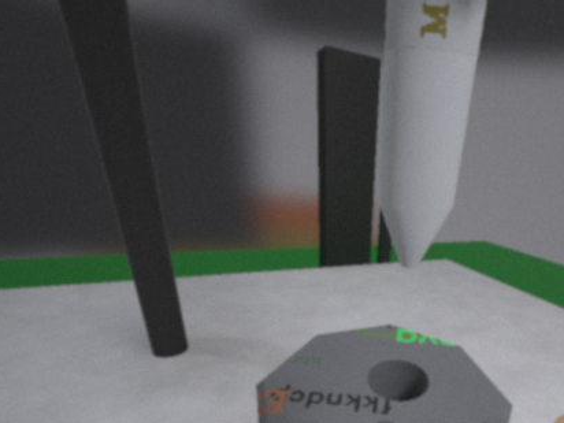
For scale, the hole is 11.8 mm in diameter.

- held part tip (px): (408, 264)
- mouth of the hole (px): (398, 379)
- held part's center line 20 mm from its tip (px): (424, 116)
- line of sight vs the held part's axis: 68°
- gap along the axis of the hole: 22.7 mm
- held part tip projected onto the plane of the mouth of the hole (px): (397, 374)
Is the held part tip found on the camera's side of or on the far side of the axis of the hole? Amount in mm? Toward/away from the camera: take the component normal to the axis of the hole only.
1.4 mm to the far side
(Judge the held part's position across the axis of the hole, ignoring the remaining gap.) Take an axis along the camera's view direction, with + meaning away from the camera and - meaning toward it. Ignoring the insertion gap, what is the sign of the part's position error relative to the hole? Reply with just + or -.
+
